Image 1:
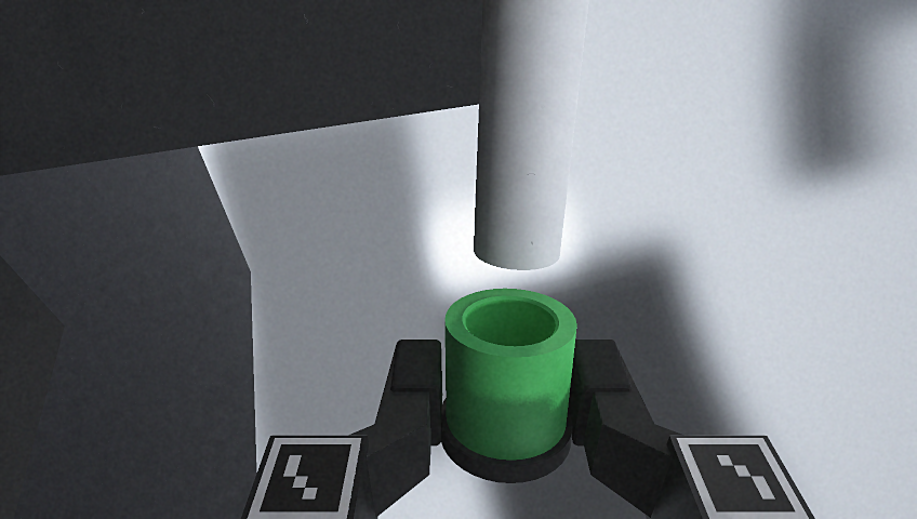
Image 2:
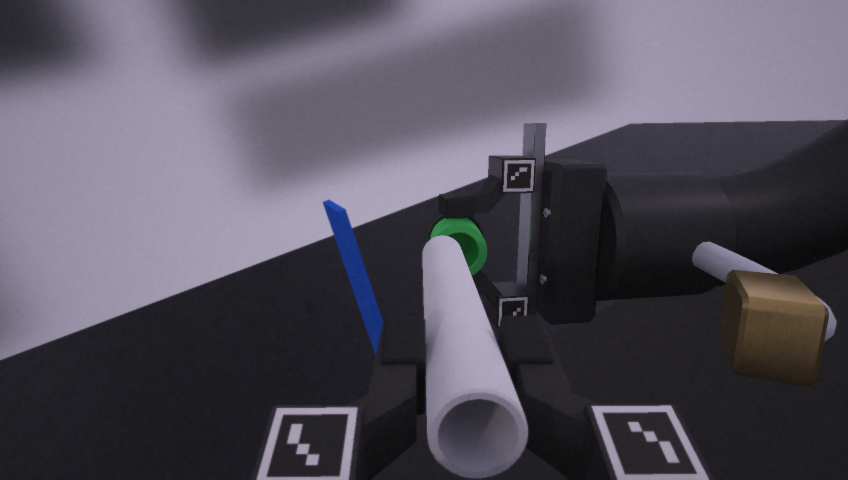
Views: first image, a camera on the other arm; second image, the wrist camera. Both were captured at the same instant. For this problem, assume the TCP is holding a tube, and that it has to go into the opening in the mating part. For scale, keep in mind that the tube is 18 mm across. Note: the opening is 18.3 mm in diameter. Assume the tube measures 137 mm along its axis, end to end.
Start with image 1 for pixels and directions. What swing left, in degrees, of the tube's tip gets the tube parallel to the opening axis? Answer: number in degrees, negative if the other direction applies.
-1

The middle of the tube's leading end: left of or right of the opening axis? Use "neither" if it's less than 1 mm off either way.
neither

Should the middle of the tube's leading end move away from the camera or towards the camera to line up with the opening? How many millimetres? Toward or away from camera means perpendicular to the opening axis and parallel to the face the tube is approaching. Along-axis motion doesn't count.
8.8 mm towards

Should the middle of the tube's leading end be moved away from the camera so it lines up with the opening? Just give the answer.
No

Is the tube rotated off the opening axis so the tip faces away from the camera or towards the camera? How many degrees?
0°
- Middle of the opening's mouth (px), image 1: [510, 318]
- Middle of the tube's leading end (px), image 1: [516, 251]
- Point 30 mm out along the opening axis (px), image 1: [517, 174]
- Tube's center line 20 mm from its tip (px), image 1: [523, 156]
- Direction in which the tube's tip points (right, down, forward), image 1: [-0.02, 0.91, 0.42]
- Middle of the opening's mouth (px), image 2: [459, 252]
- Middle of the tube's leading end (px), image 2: [442, 255]
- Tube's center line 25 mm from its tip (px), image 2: [445, 269]
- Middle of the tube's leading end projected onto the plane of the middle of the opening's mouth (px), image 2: [441, 249]
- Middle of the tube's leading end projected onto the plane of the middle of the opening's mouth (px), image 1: [514, 298]

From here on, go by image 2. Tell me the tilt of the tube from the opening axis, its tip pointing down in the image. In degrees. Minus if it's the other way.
1

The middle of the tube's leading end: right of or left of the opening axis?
Left

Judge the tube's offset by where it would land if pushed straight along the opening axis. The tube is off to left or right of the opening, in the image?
Left
